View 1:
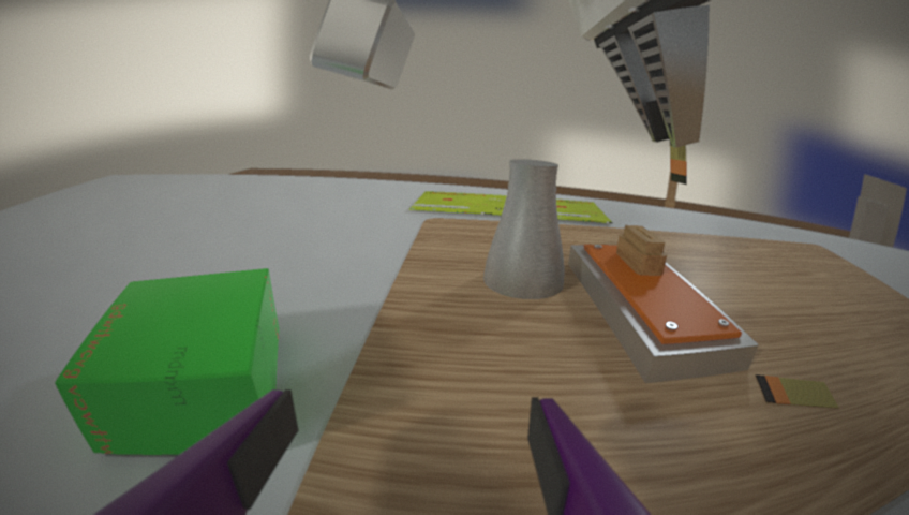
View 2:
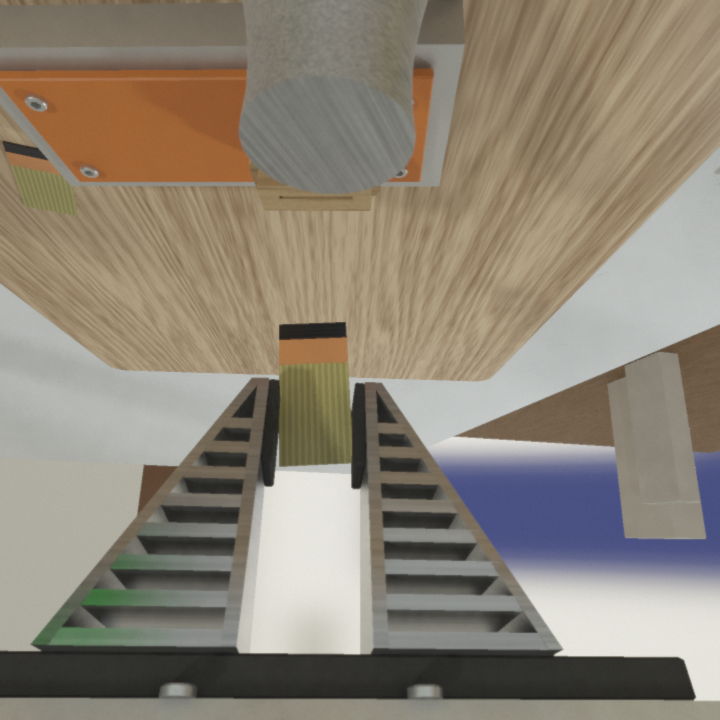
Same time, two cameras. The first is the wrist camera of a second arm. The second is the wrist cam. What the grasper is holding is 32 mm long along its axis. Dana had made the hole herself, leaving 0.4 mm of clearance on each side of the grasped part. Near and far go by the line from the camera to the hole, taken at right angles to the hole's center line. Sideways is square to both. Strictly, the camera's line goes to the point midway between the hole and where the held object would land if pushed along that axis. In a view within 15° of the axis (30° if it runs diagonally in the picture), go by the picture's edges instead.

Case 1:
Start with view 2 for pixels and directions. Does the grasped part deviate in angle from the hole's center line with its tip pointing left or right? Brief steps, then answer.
Tip at (312, 323)
30 mm back along its center line: (316, 453)
If it were straight, that would be at (306, 457)
The difference has a component of 9.4 px right
At about 4.86 px/mm, that's 9.4 / 4.86 = 1.9 mm
Its tail end leans asin(1.9 / 30) = 4° that way, so its tip points left
Answer: Left
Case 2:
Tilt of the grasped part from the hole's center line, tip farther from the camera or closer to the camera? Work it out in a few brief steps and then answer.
If it were straight, the grasped part would be seen about 69° from end-on
It's seen about 61° from end-on
Its tail end leans 69 - 61 = 8° closer to the camera, so its tip points farther from the camera
Answer: Farther
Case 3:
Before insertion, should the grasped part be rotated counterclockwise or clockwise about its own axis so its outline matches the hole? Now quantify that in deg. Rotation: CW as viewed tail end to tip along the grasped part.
3 deg counterclockwise
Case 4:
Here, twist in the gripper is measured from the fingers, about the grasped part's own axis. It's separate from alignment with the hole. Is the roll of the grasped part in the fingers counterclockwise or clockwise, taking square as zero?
Counterclockwise
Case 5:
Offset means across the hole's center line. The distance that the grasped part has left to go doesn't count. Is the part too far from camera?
Yes
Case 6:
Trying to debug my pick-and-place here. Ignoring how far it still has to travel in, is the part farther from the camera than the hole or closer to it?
Farther
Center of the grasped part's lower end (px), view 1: (678, 182)
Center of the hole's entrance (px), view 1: (644, 233)
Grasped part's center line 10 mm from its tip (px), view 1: (678, 159)
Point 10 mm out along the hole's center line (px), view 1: (647, 211)
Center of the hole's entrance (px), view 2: (315, 198)
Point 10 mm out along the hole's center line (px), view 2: (313, 240)
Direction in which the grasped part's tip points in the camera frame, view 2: [-0.06, -0.90, 0.43]
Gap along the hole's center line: 23.8 mm
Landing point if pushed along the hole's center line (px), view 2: (317, 230)
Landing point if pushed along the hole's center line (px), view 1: (669, 235)
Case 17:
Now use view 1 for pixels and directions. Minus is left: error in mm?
11.7 mm
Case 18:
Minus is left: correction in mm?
-11.7 mm
